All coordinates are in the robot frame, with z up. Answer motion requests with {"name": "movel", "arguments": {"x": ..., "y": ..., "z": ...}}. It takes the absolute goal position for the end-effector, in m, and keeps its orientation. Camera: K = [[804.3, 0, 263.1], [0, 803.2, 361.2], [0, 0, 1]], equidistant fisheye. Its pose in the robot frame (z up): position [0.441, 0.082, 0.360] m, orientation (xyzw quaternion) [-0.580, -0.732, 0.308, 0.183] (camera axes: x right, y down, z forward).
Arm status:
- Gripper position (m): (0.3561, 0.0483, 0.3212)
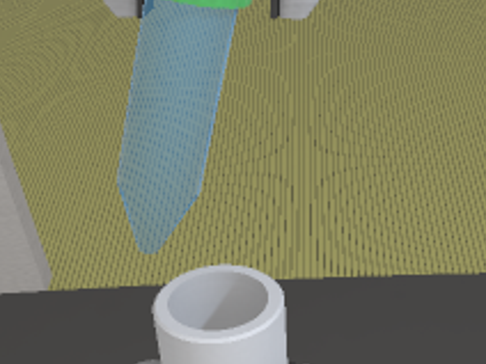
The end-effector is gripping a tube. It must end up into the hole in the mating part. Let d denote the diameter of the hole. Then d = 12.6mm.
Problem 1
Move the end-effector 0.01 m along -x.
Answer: {"name": "movel", "arguments": {"x": 0.3461, "y": 0.0483, "z": 0.3212}}
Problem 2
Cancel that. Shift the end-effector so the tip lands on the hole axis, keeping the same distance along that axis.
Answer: {"name": "movel", "arguments": {"x": 0.3643, "y": 0.0611, "z": 0.3224}}
